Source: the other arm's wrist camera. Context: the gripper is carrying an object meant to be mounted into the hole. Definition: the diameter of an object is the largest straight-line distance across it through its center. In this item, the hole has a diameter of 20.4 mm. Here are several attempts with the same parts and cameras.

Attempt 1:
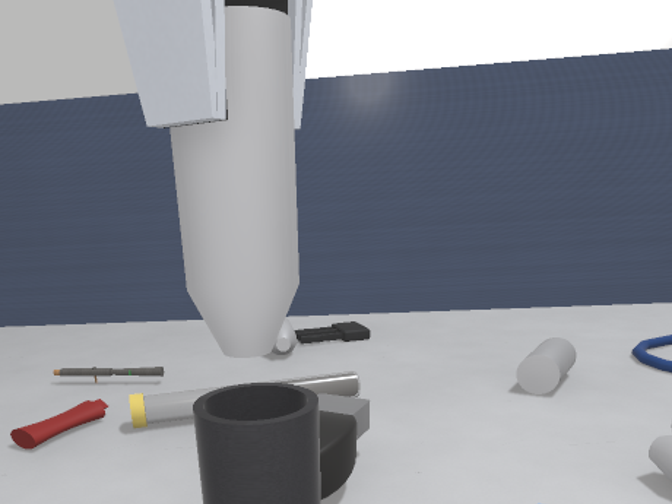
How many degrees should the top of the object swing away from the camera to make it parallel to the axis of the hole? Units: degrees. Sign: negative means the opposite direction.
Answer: 0.0
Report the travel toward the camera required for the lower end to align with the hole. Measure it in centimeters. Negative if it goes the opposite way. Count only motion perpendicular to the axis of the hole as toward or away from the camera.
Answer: -0.27
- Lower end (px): (247, 351)
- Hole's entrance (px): (255, 401)

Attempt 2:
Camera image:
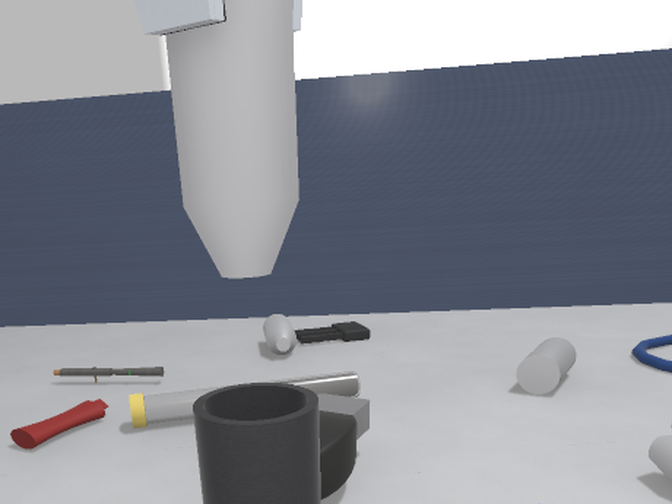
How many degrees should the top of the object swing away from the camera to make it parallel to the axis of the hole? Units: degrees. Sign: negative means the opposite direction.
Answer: 0.0
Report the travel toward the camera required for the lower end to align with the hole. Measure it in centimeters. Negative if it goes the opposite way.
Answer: -0.03
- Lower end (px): (246, 274)
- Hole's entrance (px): (255, 401)

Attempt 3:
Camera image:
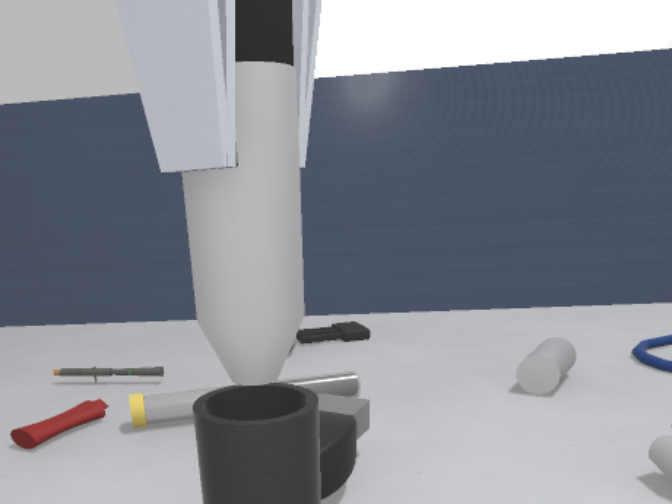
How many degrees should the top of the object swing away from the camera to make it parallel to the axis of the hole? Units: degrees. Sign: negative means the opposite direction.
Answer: -0.1
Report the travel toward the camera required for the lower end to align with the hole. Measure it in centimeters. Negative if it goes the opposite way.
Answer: -0.01
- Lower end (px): (255, 378)
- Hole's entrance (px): (255, 401)

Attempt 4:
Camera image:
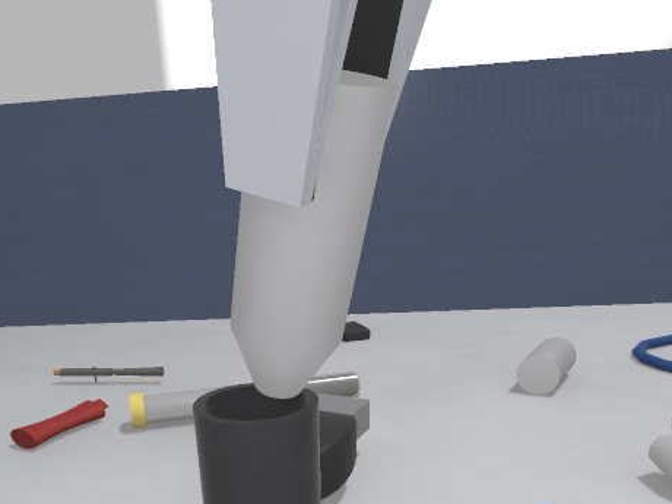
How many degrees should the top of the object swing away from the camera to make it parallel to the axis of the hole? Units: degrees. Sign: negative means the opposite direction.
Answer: 14.9
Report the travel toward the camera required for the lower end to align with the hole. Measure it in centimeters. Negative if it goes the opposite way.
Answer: -0.30
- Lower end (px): (278, 385)
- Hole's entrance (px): (255, 401)

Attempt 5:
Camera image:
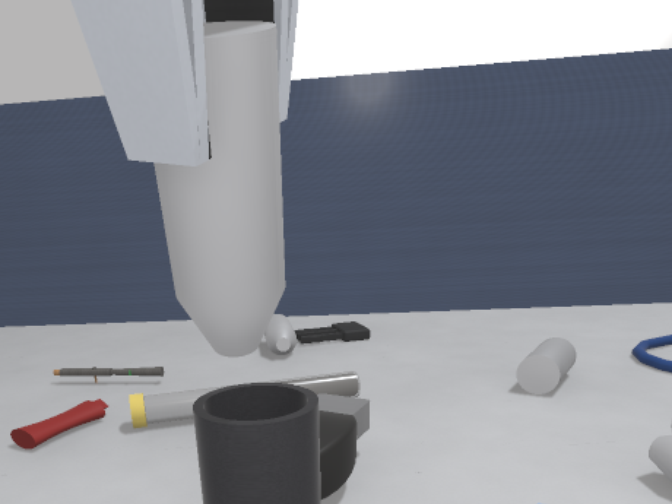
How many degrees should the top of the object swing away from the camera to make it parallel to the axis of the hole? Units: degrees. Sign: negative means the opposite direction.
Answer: 17.2
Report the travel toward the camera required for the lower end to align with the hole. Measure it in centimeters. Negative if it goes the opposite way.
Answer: 0.33
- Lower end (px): (236, 344)
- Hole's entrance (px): (255, 401)

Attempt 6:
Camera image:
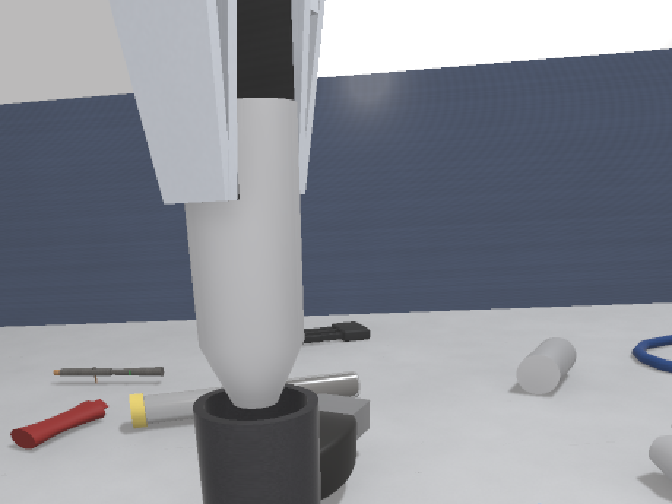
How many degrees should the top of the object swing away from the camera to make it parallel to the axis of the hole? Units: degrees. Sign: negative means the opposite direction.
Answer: 0.0
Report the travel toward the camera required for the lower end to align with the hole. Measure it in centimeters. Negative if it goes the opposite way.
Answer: 0.00
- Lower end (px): (255, 400)
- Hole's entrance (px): (255, 401)
